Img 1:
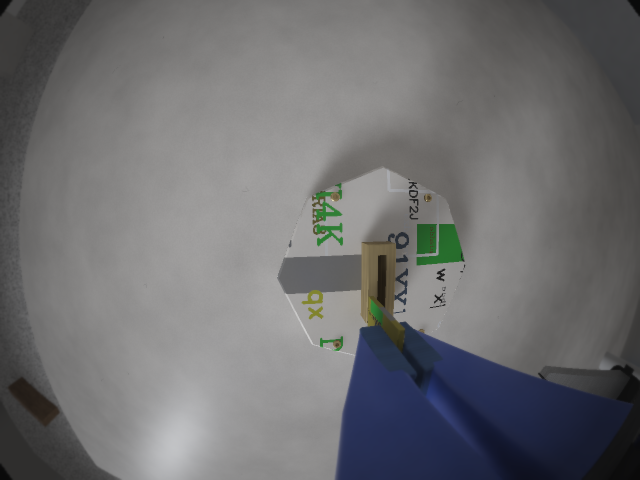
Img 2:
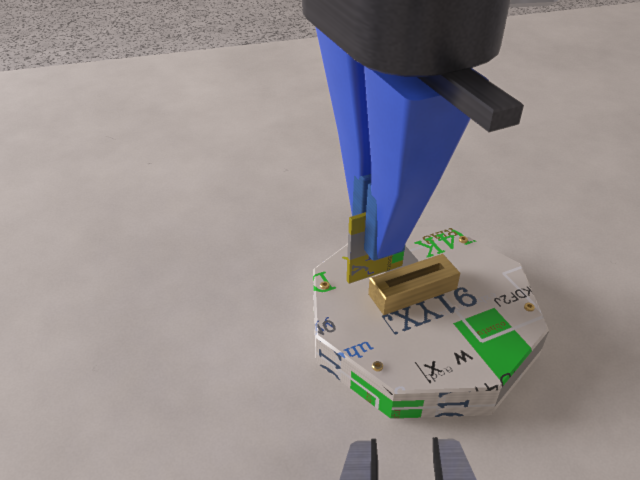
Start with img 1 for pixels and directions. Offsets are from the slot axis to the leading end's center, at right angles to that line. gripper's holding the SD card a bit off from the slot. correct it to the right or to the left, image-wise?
to the right

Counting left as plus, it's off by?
5 mm

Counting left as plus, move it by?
-5 mm

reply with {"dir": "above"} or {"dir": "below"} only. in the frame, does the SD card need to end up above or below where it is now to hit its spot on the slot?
{"dir": "above"}

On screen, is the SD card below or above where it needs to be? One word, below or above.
below

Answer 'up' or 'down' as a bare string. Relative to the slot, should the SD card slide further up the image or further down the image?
up
